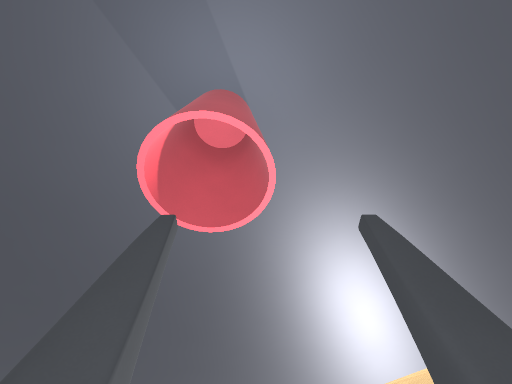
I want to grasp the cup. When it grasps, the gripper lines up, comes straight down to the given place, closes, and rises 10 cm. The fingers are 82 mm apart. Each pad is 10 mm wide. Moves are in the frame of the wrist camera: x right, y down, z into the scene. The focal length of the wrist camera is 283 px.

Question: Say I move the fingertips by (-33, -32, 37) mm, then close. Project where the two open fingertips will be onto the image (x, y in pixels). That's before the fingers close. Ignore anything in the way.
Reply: (138, 159) and (280, 159)

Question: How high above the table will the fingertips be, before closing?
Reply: 64 mm

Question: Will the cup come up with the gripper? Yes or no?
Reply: Yes

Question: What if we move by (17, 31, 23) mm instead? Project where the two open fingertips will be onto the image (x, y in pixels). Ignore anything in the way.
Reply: (221, 276) and (375, 275)
